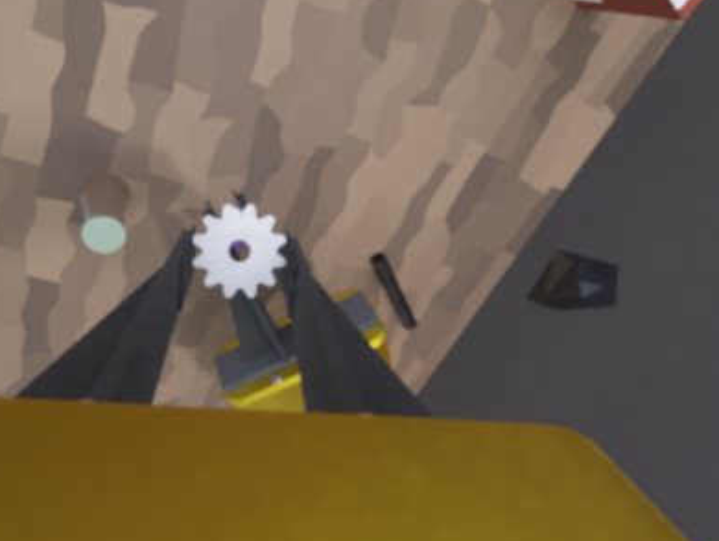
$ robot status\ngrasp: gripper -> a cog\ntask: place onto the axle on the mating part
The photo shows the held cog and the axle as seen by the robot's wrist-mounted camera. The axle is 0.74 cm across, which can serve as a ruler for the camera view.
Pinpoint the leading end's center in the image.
(239, 253)
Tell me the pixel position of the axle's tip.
(233, 215)
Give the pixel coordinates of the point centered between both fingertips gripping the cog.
(239, 249)
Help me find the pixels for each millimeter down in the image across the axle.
2.8
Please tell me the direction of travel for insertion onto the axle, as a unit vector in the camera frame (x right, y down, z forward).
[-0.06, 0.01, 1.00]
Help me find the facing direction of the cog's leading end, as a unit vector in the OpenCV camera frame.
[-0.06, 0.01, 1.00]
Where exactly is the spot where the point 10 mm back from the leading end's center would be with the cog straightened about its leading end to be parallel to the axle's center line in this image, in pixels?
(239, 251)
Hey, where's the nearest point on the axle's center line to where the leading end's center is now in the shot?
(233, 215)
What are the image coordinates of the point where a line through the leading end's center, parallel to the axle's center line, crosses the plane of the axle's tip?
(239, 253)
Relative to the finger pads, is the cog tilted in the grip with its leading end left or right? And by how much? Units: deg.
0°
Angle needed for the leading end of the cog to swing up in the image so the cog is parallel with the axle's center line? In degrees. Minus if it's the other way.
0
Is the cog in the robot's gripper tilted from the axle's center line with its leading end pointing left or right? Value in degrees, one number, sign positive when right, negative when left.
0
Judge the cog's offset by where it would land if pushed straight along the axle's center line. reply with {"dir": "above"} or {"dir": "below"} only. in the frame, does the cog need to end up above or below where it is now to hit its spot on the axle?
{"dir": "above"}
